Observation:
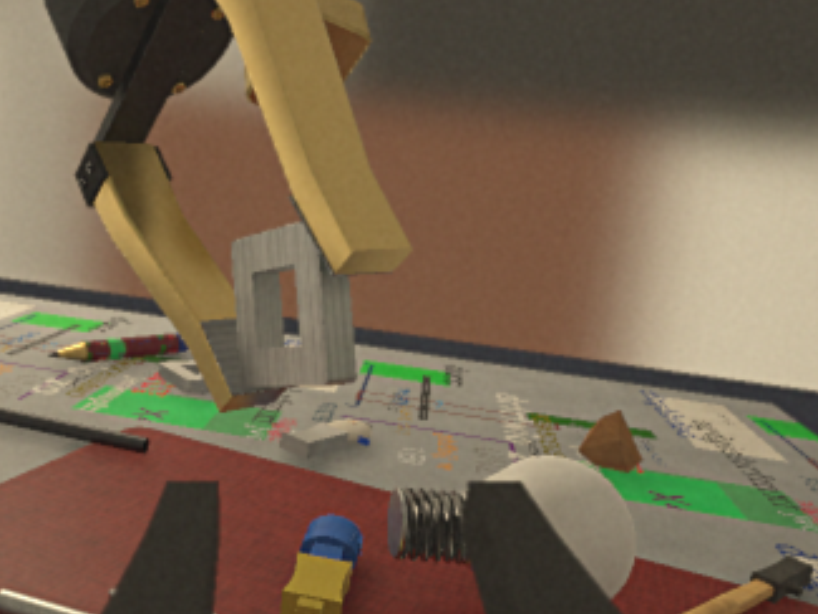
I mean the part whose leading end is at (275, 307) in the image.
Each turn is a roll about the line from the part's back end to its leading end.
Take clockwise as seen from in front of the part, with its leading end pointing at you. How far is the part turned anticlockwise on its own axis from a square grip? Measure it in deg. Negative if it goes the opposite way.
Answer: -31

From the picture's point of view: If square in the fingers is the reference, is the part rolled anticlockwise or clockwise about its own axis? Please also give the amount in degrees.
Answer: 31° clockwise

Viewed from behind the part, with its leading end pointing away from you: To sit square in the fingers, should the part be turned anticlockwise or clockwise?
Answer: Clockwise

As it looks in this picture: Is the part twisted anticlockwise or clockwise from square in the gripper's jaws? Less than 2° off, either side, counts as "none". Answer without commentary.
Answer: Clockwise
